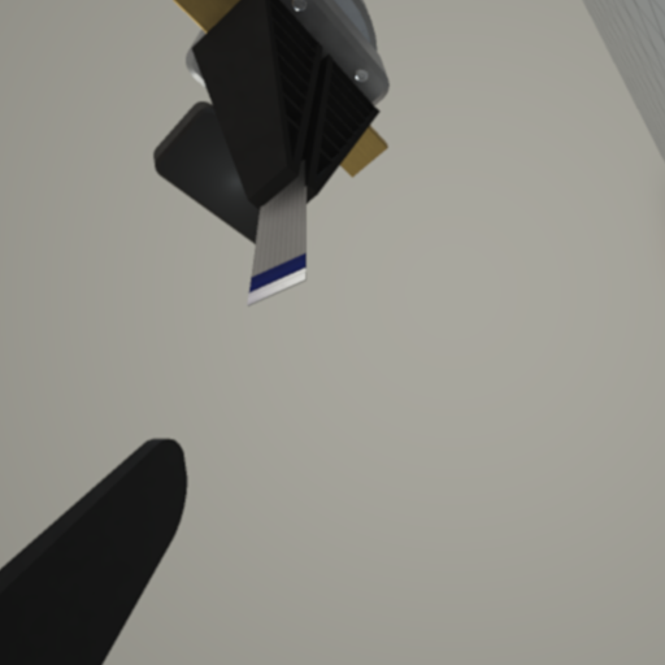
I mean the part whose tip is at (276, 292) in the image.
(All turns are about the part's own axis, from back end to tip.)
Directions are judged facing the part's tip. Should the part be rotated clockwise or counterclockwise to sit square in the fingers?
Counterclockwise
